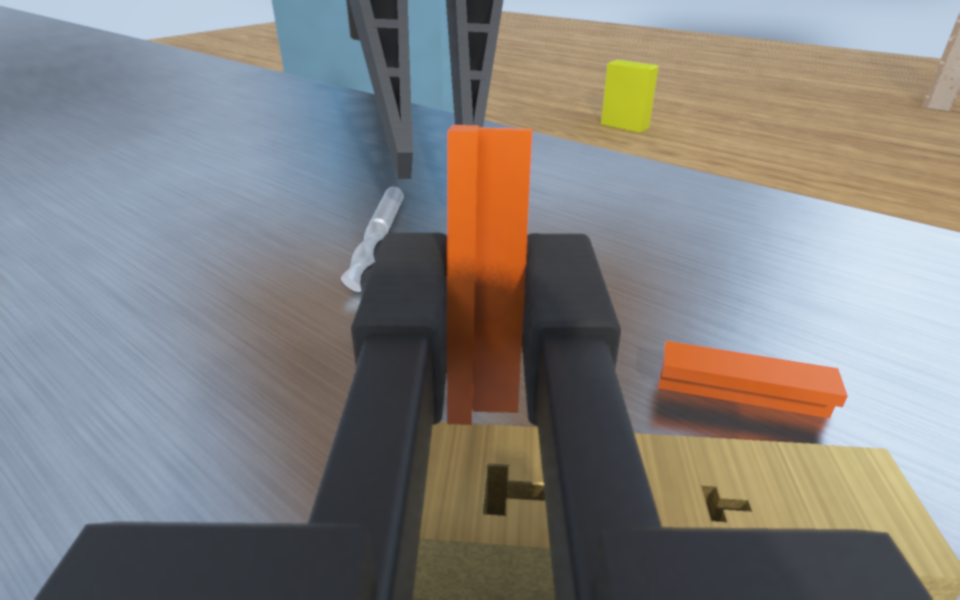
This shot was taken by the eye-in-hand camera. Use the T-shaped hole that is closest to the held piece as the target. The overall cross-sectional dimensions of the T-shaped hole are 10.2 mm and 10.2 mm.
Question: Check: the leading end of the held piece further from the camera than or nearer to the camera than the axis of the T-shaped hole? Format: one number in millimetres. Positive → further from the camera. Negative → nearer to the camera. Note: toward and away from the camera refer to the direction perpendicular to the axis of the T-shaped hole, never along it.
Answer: -3
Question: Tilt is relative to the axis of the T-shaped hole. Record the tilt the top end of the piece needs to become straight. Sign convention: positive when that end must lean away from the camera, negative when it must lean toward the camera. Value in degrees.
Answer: -13°
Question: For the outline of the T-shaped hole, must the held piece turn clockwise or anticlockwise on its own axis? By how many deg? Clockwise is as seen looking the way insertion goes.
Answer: Clockwise, 4°
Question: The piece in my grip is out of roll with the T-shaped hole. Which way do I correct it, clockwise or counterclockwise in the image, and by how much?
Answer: Clockwise, by 4°.
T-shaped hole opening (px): x=515, y=489
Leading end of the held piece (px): x=483, y=406
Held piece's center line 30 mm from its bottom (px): x=488, y=201
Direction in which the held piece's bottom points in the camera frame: [-0.02, 0.94, 0.35]
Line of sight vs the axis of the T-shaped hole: 39°
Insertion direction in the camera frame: [0.00, 0.84, 0.55]
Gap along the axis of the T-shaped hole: 22 mm
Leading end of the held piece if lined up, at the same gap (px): x=519, y=393
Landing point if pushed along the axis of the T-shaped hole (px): x=483, y=503
